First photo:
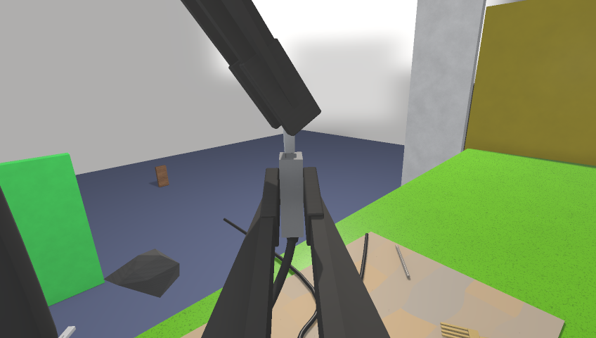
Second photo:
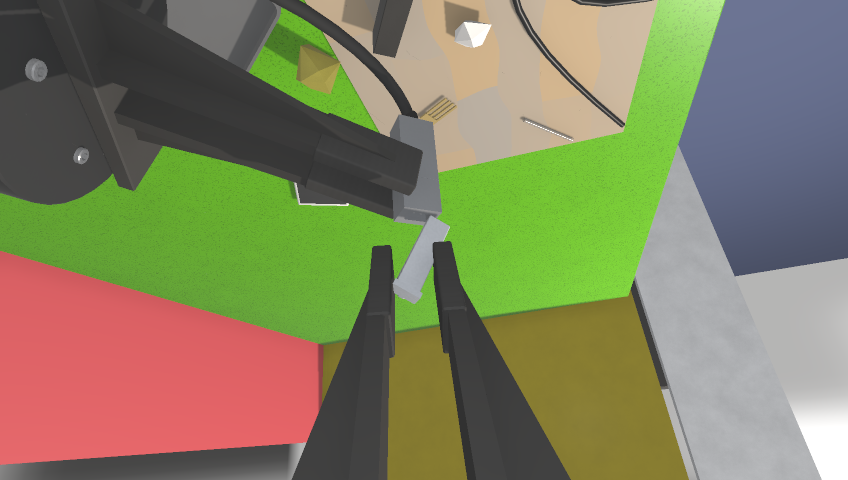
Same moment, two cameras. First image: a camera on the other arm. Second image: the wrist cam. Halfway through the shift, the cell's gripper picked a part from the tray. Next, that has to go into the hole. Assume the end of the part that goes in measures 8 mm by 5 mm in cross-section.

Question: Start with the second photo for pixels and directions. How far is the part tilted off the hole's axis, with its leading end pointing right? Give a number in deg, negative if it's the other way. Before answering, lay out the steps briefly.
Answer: Leading end at (438, 223)
20 mm back along its center line: (416, 268)
If it were straight, that would be at (443, 278)
The difference has a component of 26.2 px left
At about 3.08 px/mm, that's 26.2 / 3.08 = 8.5 mm
Its back end leans asin(8.5 / 20) = 25° that way, so its leading end points right
So: 25
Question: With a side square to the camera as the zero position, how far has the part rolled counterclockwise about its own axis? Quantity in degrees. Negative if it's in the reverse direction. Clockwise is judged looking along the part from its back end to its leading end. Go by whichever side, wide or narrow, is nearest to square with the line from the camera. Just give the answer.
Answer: -7
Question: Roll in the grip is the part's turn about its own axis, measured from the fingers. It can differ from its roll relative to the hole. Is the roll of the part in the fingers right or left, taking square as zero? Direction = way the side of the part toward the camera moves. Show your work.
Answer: Across its leading end, its midline runs from (428, 218) to (447, 229)
Square in the fingers, that would run from (427, 220) to (448, 227)
So it's rolled about 22° right
So: right
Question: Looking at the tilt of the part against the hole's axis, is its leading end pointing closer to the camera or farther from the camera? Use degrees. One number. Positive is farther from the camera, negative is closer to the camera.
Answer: 13
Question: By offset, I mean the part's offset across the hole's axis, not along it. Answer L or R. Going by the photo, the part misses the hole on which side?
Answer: R
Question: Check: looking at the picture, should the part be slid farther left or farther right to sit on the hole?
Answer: Farther left
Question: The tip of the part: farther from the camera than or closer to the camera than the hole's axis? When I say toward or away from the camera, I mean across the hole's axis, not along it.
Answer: farther
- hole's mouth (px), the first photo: (290, 155)
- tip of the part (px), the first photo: (289, 147)
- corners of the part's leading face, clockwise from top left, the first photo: (283, 142), (293, 142), (295, 153), (284, 153)
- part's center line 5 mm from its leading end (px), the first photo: (289, 140)
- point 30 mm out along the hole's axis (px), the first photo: (289, 89)
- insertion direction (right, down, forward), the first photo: [0.01, 0.95, 0.30]
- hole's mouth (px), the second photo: (417, 217)
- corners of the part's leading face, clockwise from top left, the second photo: (430, 214), (450, 226), (445, 232), (425, 221)
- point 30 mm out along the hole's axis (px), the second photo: (423, 301)
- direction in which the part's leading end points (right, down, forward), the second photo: [0.37, -0.75, 0.55]
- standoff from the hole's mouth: 2.0 mm
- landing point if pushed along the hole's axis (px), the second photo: (437, 218)
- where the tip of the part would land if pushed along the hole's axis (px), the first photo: (289, 151)
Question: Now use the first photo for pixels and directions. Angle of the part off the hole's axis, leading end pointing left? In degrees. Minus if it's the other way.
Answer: 0
